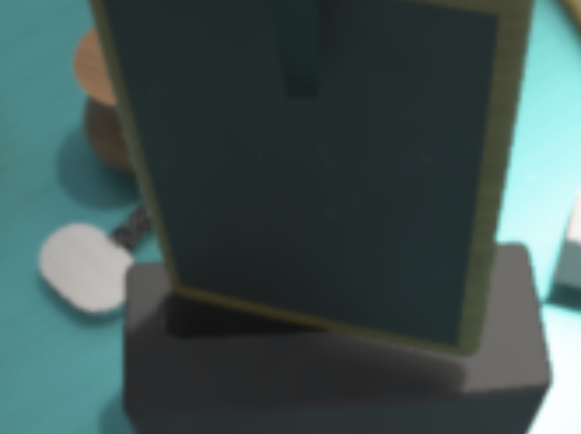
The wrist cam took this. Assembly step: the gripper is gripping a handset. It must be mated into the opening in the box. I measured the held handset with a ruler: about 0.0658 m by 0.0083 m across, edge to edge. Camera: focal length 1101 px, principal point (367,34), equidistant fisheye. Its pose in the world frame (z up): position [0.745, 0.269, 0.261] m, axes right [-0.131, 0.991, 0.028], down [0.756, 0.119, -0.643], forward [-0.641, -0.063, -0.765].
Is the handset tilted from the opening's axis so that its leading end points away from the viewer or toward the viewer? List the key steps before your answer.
Leading end at (322,312)
50 mm back along its center line: (310,171)
If it were straight, that would be at (320,182)
The difference has a component of 11.7 px away from the viewer
At about 5.01 px/mm, that's 11.7 / 5.01 = 2.3 mm
Its top leans asin(2.3 / 50) = 3° that way, so its leading end points toward the viewer
So: toward
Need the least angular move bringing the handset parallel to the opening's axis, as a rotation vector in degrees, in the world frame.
[-2, 2, 0]
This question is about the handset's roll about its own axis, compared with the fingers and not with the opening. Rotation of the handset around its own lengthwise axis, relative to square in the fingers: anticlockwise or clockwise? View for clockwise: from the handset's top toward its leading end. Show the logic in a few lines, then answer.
Across its leading end, its midline runs from (178,278) to (473,343)
Square in the fingers, that would run from (170,317) to (475,303)
So it's rolled about 17° clockwise
So: clockwise
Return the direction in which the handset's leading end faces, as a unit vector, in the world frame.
[0.04, 0.04, -1.00]
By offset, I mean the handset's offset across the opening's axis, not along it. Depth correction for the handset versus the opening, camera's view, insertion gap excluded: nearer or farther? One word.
farther
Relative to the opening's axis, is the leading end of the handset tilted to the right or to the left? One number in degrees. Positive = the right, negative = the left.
2
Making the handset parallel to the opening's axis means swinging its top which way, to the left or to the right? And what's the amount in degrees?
right, 2°
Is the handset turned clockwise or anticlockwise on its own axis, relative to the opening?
clockwise
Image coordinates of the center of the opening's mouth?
(321,305)
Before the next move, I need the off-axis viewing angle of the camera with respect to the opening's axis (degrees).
26°
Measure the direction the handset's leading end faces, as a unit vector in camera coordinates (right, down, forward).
[0.01, 0.68, 0.74]
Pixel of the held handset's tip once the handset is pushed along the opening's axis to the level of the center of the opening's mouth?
(322,328)
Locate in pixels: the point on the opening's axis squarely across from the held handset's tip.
(320,288)
